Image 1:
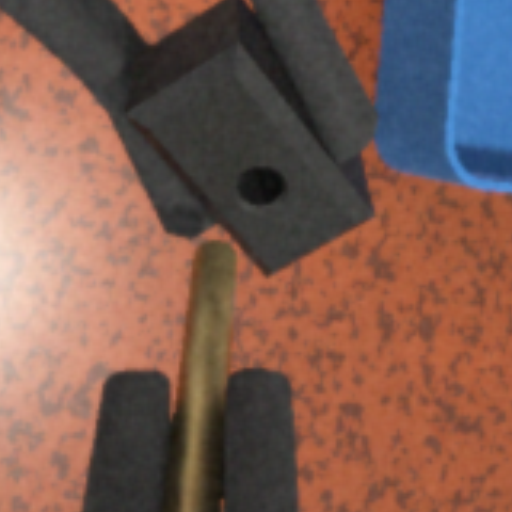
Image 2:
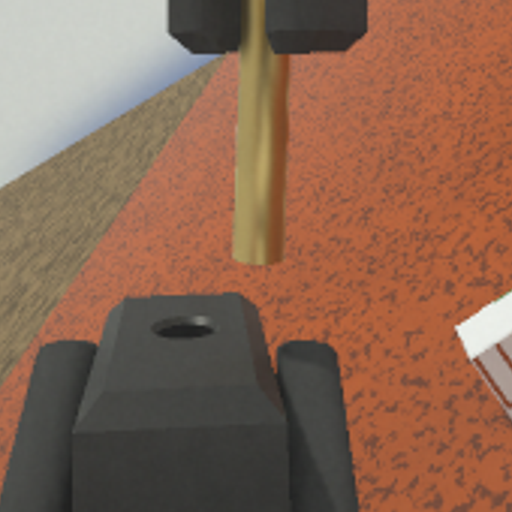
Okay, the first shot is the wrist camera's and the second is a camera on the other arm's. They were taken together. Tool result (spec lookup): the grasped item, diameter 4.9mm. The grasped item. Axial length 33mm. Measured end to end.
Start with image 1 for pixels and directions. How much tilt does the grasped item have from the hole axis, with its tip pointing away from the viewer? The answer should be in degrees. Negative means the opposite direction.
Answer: -2

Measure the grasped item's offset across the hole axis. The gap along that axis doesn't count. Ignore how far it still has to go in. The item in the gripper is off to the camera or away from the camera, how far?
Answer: Away from the camera, 4.7 mm.

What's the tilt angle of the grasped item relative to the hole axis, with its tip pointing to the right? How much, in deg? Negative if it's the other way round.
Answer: 3

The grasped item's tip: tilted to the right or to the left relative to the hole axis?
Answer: right
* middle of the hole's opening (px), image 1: (260, 189)
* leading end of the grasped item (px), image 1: (215, 258)
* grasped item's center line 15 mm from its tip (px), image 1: (205, 369)
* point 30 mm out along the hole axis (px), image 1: (272, 409)
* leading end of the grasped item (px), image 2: (258, 258)
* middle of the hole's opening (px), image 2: (185, 327)
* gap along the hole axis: 5.6 mm
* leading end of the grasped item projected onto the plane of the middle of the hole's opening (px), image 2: (260, 320)
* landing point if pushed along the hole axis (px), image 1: (216, 225)

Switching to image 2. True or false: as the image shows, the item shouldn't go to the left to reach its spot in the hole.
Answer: False

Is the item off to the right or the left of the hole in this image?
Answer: The right
